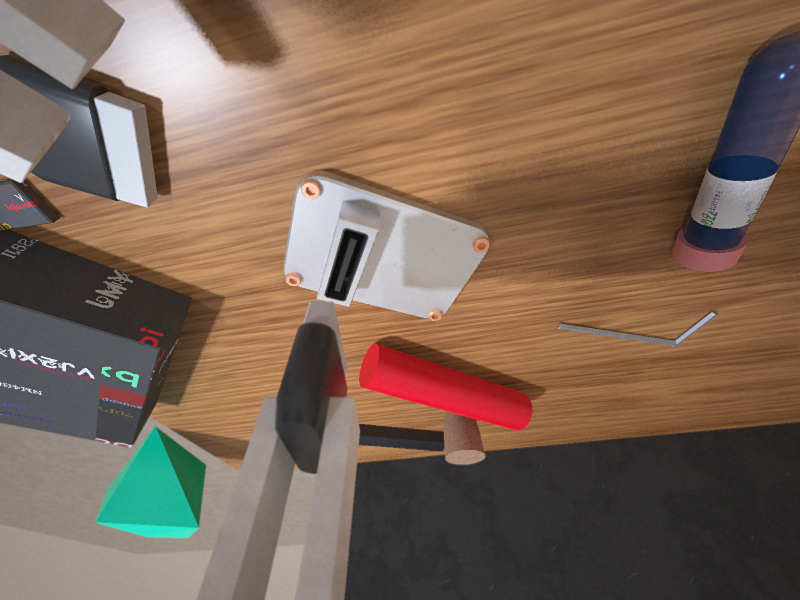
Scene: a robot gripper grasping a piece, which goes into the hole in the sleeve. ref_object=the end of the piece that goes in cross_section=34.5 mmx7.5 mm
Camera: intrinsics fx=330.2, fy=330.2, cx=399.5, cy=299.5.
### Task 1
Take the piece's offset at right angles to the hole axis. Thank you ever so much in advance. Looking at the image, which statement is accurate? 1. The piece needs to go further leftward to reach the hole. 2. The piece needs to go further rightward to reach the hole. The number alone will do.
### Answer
2
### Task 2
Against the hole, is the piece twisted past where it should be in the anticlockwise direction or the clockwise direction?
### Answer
anticlockwise
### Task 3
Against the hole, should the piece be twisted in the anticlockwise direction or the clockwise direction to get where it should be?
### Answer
clockwise
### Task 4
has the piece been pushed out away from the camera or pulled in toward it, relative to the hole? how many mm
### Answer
pushed out away from the camera, 4.8 mm
